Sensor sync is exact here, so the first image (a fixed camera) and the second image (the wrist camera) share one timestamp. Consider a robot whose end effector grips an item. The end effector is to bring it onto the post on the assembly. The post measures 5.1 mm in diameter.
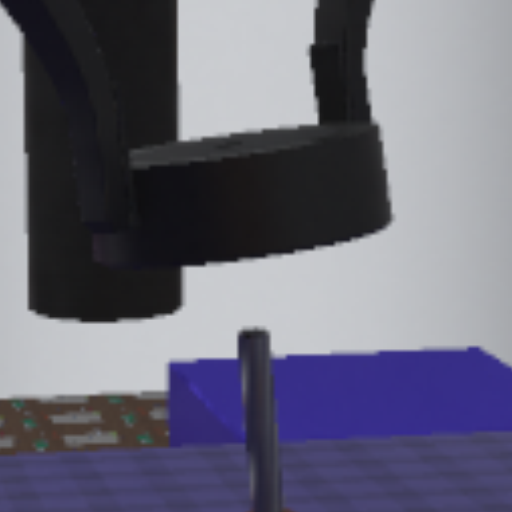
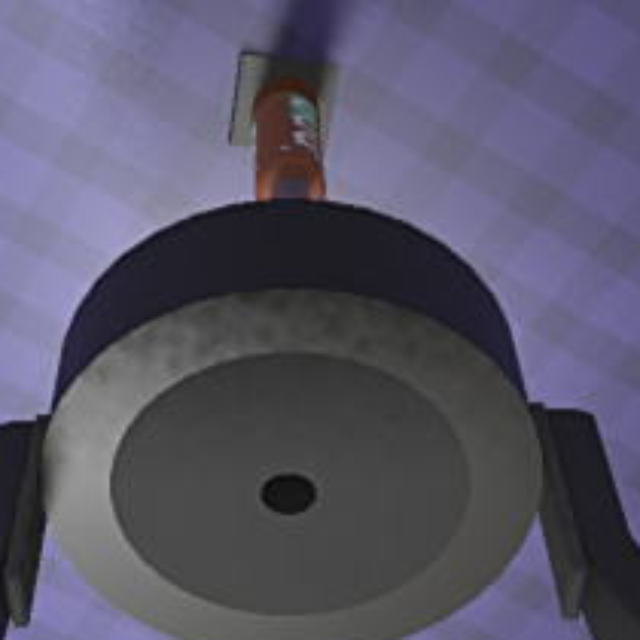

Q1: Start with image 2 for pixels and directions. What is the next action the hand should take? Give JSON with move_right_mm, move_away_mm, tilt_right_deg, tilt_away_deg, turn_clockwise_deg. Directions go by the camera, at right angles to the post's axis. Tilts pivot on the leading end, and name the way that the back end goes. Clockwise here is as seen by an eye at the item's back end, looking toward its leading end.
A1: {"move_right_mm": 1.7, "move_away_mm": -2.0, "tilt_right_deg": 1, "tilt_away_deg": -5, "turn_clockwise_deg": 0}

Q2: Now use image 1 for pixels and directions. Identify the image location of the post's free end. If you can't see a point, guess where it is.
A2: x=252, y=330

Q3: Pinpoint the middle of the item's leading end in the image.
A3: x=244, y=243

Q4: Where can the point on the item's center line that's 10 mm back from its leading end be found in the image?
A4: x=235, y=179

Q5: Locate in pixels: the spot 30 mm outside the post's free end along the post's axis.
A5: x=236, y=140

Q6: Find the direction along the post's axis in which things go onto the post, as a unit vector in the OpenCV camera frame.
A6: [0.09, 0.99, 0.07]

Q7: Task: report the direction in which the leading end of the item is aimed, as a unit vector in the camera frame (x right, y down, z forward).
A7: [0.14, 0.99, -0.01]

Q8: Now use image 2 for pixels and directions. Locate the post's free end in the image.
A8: x=297, y=308

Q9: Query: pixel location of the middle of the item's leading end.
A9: x=285, y=390

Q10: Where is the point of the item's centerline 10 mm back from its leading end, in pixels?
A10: x=287, y=455

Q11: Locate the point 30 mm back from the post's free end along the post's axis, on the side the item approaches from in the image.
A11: x=307, y=472

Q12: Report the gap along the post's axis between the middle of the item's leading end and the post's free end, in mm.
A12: 13.3

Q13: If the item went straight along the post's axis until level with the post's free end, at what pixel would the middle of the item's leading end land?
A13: x=283, y=324

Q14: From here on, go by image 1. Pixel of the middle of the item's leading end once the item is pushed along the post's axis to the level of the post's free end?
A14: x=251, y=326
